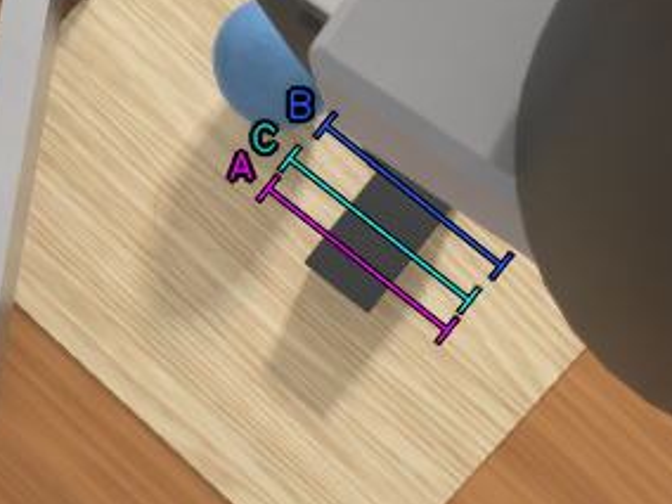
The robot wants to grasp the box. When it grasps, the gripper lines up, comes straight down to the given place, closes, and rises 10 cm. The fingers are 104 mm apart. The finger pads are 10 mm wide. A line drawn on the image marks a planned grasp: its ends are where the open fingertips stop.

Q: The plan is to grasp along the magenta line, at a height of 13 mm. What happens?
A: It's held firmly, and lifts cleanly.
